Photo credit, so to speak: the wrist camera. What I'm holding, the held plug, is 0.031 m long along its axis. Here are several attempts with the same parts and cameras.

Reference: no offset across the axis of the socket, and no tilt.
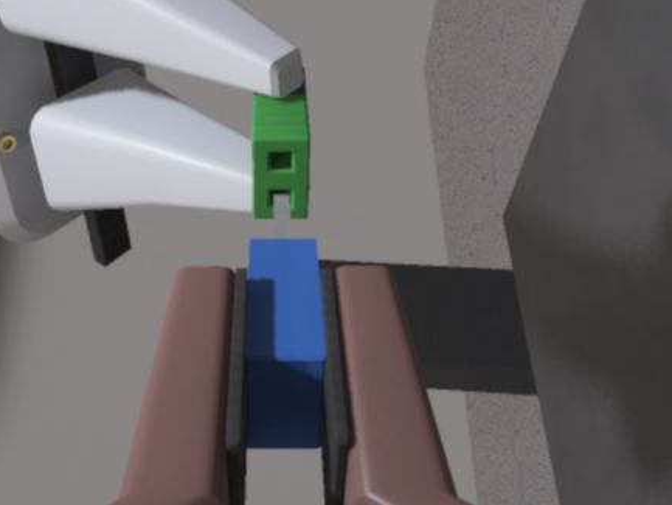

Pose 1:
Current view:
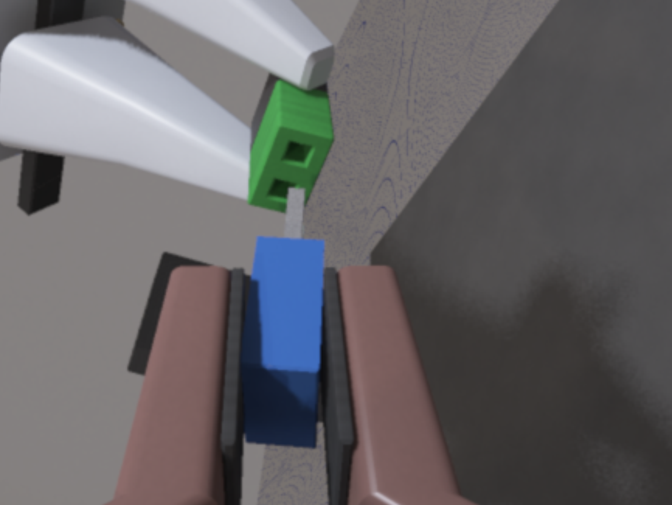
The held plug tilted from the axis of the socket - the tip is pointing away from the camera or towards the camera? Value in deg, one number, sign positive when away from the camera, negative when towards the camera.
-5
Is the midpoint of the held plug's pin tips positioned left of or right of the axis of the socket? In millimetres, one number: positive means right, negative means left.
1
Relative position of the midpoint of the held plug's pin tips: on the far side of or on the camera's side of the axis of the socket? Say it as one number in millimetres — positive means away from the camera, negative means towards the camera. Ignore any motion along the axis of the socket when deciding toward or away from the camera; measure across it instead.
2
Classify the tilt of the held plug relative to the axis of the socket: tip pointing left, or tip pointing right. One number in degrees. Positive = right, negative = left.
6
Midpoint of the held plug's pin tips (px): (296, 212)
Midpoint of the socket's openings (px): (290, 173)
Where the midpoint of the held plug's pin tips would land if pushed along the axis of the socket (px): (295, 181)
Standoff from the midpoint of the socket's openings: 8 mm

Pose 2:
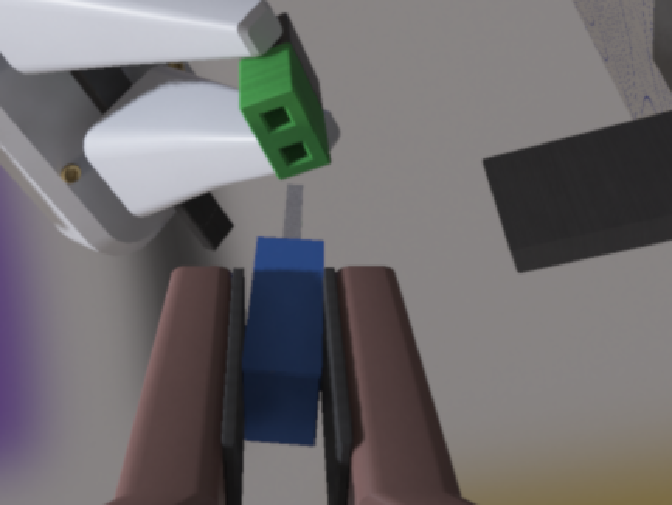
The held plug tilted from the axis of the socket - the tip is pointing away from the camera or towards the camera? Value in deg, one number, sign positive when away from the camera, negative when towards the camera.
-3
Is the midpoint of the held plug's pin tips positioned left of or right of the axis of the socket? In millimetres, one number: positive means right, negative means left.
0
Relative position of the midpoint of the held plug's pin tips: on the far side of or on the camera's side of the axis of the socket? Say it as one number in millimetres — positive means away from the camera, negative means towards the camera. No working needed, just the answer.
6
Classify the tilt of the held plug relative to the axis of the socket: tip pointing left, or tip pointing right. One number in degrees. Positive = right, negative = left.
7
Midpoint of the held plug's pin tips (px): (294, 207)
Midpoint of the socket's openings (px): (286, 137)
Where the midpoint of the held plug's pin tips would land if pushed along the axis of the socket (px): (290, 163)
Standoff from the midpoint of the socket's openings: 10 mm

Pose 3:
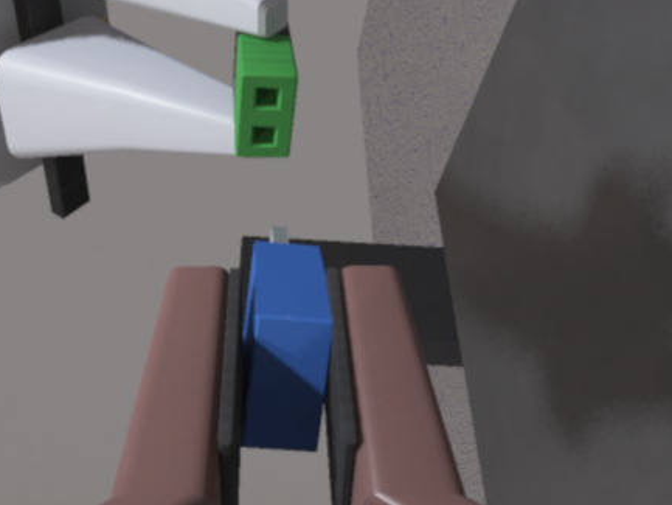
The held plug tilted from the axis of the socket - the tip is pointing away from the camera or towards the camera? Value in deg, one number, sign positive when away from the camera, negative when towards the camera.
20
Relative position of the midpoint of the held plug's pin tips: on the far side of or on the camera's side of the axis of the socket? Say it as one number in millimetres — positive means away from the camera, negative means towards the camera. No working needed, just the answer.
15
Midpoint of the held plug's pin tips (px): (275, 257)
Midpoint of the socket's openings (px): (265, 118)
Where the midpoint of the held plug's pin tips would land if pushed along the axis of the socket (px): (268, 183)
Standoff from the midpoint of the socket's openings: 17 mm

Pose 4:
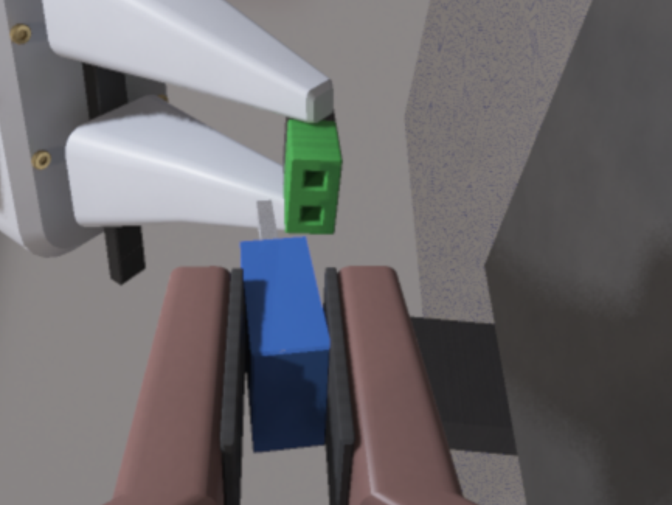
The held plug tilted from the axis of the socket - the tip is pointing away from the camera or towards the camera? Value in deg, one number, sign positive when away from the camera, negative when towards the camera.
-1
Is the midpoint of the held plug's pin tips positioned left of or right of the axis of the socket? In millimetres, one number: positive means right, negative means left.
-9
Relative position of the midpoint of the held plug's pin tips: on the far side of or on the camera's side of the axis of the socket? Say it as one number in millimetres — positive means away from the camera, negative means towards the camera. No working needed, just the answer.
-9
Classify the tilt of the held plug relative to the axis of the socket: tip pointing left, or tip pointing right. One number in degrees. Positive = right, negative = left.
-6
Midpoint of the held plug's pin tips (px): (264, 227)
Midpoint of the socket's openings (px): (313, 198)
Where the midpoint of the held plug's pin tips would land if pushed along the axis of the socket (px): (264, 160)
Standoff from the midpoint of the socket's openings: 18 mm

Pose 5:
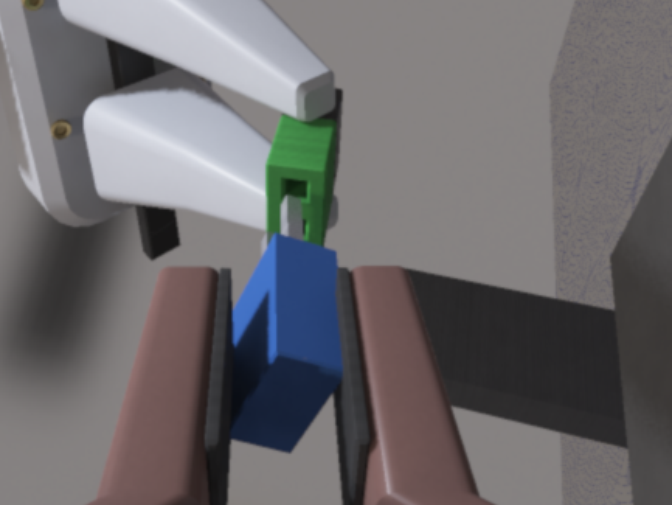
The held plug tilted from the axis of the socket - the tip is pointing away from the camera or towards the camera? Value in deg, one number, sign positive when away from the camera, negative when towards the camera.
2
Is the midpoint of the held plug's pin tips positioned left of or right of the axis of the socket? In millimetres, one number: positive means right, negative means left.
-2
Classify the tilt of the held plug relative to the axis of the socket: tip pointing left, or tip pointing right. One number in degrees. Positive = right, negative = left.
-11
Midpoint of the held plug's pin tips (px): (280, 220)
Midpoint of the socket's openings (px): (294, 209)
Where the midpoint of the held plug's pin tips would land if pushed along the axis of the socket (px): (284, 208)
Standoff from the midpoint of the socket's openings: 3 mm

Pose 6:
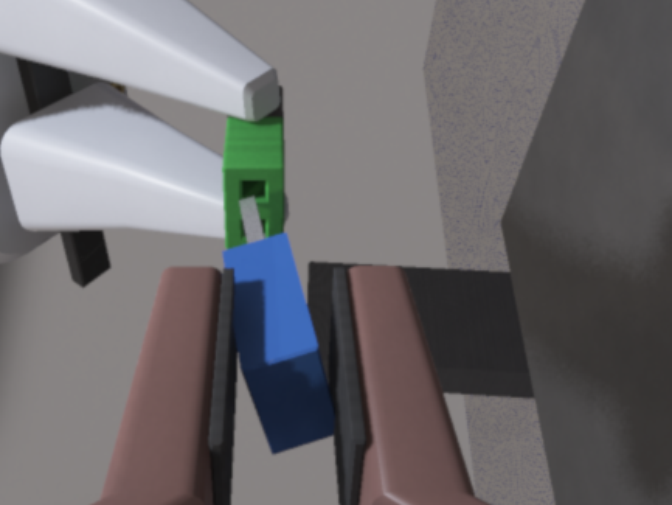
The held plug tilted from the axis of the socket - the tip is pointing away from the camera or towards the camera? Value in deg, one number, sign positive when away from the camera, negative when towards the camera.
1
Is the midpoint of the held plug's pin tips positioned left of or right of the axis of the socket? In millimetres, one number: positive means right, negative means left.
0
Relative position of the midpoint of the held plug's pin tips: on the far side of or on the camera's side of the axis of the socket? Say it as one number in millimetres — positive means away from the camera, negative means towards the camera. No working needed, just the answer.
1
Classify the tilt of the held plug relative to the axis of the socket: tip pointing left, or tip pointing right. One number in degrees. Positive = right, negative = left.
-10
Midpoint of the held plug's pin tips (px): (254, 223)
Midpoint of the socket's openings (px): (254, 210)
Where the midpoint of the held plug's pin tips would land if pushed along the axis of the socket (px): (254, 213)
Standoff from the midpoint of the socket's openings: 2 mm

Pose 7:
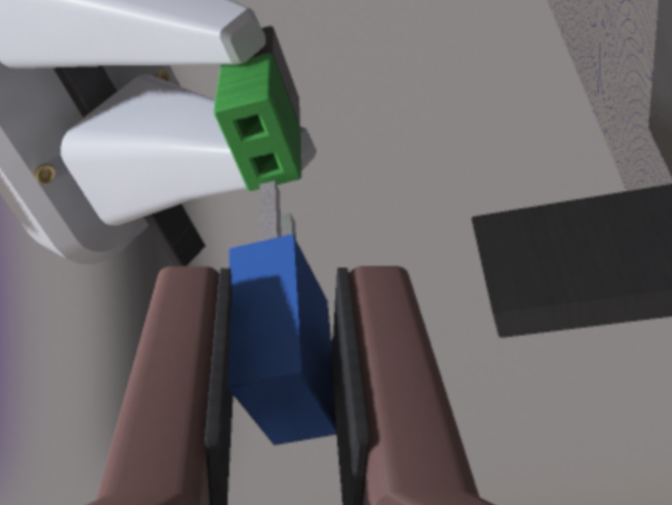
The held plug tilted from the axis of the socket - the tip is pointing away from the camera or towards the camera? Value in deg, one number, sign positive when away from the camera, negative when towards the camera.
-9
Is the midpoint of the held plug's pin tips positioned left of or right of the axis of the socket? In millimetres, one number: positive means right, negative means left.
3
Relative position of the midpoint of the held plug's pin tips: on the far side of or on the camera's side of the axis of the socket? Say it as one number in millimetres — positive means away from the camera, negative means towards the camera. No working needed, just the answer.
4
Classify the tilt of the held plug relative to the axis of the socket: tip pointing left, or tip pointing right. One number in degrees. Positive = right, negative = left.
-3
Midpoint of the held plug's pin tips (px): (277, 203)
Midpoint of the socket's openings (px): (258, 147)
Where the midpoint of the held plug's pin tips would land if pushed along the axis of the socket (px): (278, 168)
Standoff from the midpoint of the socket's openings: 8 mm
